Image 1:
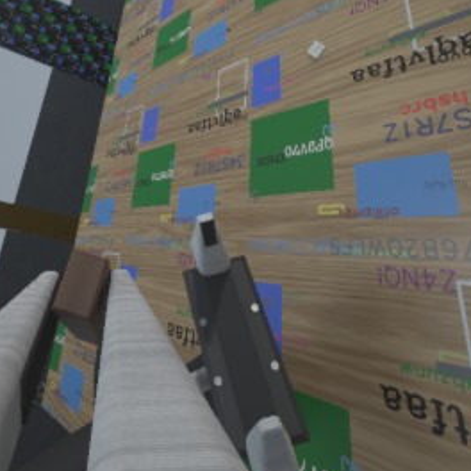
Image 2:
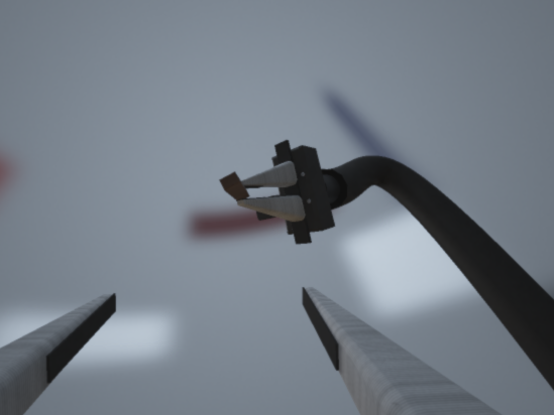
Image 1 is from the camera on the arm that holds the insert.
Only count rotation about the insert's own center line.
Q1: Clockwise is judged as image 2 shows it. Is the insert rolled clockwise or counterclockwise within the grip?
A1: Counterclockwise
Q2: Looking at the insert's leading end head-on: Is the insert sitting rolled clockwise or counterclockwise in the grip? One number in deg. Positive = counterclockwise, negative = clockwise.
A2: 16.9
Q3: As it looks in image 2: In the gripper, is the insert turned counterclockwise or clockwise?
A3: Counterclockwise
